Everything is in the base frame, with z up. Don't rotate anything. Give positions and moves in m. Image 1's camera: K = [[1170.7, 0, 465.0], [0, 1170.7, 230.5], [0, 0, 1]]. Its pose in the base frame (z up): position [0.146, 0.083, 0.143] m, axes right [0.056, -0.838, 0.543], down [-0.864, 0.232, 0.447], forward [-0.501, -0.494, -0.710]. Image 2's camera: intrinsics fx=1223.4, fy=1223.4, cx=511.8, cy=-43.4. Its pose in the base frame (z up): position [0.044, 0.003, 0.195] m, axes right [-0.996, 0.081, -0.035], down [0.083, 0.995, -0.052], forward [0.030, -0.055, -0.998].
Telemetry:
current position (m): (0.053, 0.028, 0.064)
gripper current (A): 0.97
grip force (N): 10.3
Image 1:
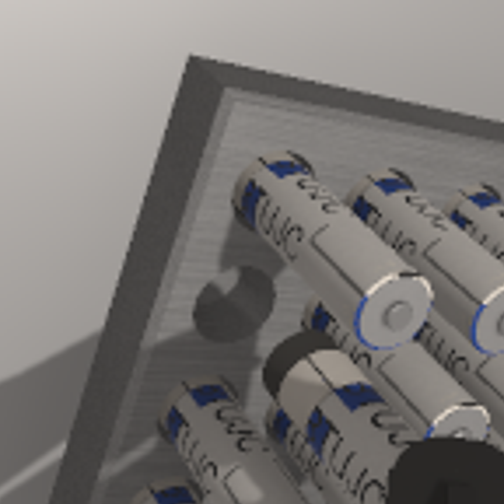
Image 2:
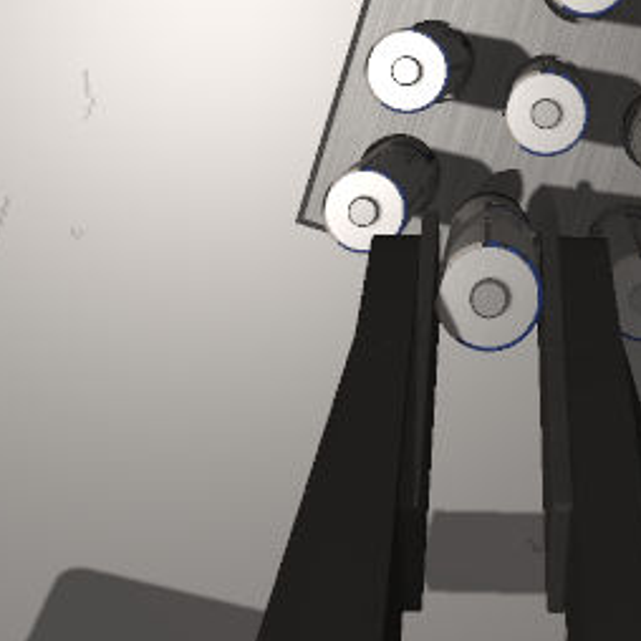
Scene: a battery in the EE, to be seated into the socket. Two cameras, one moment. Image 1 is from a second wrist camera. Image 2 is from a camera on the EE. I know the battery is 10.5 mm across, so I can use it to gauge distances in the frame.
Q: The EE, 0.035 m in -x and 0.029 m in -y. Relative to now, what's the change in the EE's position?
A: (-0.035, -0.029, 0.000)
